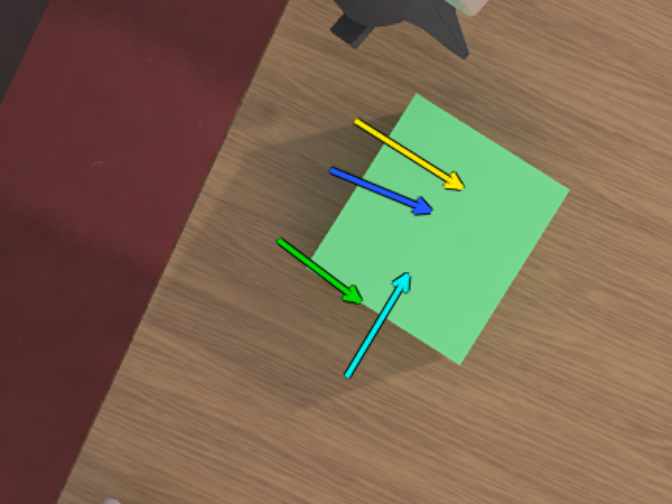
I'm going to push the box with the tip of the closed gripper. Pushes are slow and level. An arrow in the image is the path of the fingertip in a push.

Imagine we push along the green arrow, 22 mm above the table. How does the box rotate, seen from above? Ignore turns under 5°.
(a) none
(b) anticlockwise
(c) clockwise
b
